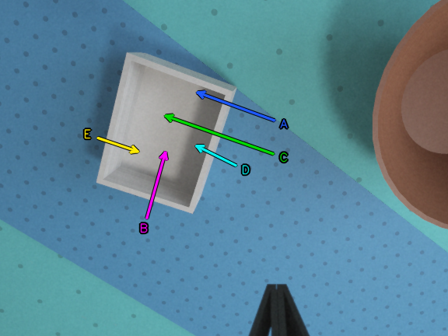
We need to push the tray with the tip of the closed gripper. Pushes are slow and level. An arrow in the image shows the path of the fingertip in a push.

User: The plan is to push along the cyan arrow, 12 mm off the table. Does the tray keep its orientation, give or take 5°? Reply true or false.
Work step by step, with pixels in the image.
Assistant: The push goes from (235, 165) to (196, 146).
In the image, it goes mostly left.
The center of mass is at (170, 132).
The push's line passes through the center of mass.
Pushing left, through the center of mass, slides it with almost no turn.
Answer: true
